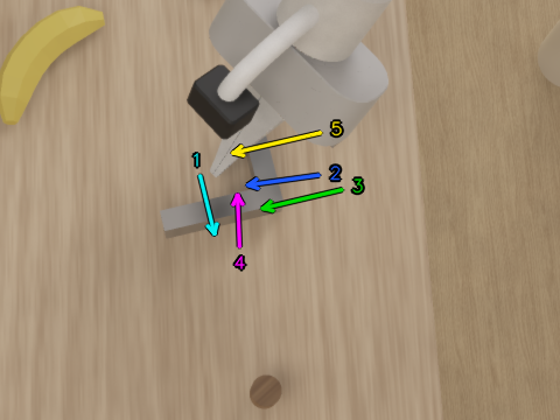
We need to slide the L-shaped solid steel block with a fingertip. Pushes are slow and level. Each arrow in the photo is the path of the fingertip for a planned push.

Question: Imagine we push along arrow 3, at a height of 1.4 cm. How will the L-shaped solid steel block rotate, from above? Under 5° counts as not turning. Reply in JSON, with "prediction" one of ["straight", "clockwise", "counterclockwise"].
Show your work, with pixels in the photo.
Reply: The push goes from (341, 189) to (262, 208).
In the photo, it goes mostly left.
The center of mass is at (236, 186).
The push's line passes below the center of mass.
Pushing left, below the center of mass, turns it clockwise.
Answer: {"prediction": "clockwise"}
